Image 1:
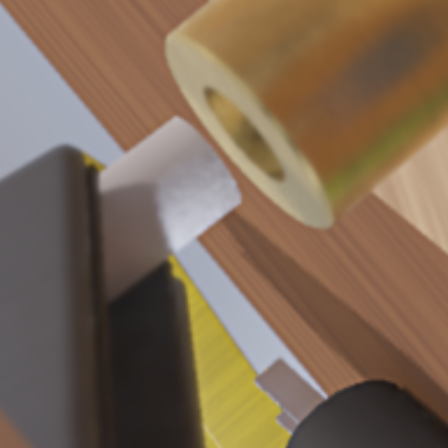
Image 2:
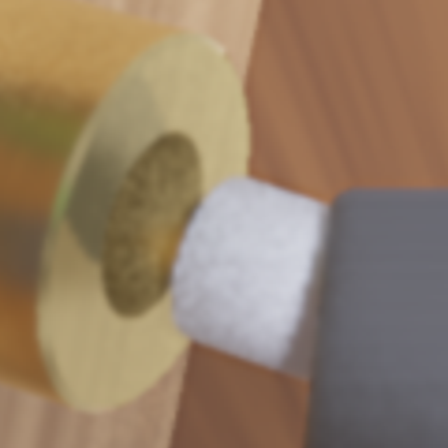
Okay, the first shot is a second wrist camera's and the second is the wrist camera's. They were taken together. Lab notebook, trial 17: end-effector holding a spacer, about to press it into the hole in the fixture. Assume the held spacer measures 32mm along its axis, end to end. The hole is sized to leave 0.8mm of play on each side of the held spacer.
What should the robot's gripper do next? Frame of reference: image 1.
Swing the spacer's rear end 2.4° toward the bottom of the picture, pivoting on its tip. Shift the spacer 0.5 mm away from the viewer. Then push it straight in.

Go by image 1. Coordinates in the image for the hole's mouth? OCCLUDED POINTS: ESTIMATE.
(244, 134)

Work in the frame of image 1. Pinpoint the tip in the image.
(206, 160)

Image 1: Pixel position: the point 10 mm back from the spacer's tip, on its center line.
(111, 232)

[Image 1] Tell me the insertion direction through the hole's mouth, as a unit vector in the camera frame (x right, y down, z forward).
[0.77, -0.63, 0.14]

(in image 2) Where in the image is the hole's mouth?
(153, 225)

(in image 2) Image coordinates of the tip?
(215, 257)

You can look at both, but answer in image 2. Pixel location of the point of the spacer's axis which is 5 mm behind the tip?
(299, 286)

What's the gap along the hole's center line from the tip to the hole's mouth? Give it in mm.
4.0 mm

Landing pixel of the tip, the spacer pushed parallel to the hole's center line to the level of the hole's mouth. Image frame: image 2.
(150, 237)

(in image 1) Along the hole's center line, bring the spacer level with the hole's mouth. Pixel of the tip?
(242, 130)
